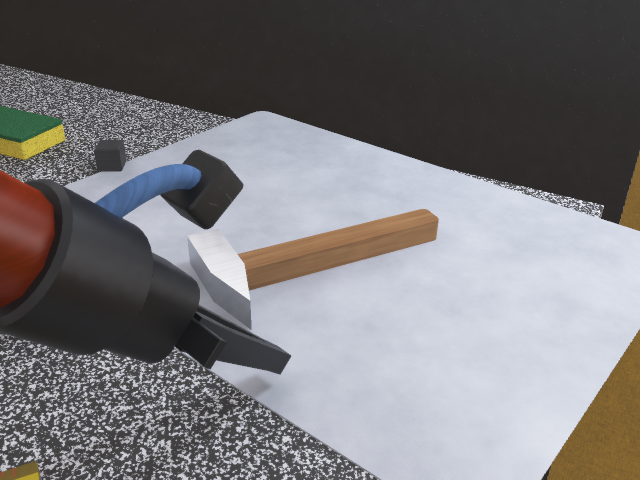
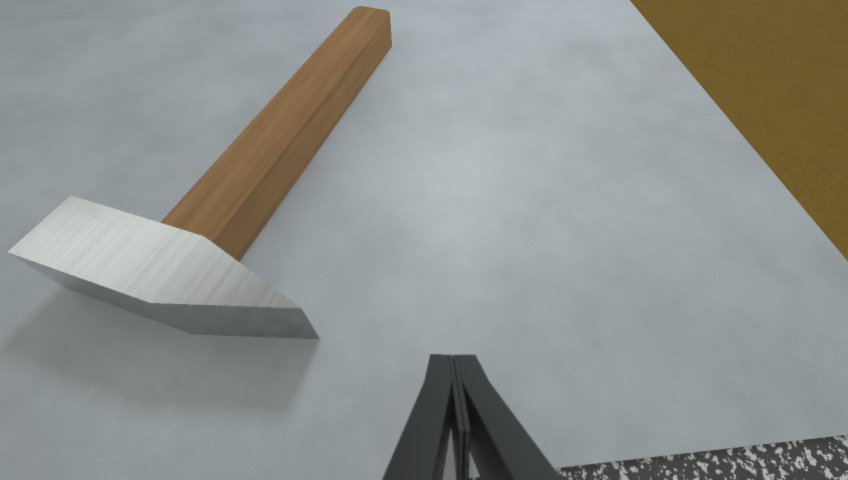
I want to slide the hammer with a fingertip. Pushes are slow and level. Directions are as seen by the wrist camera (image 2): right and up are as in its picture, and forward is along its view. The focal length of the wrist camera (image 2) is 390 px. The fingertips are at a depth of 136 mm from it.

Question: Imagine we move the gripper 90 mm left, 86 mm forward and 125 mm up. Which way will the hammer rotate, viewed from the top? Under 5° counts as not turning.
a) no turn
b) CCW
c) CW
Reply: b

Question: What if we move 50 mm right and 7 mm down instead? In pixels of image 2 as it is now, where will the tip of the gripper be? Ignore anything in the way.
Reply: (596, 396)

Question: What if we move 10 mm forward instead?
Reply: (450, 366)

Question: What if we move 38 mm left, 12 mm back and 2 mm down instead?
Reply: (334, 395)

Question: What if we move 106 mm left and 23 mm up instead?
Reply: (149, 310)
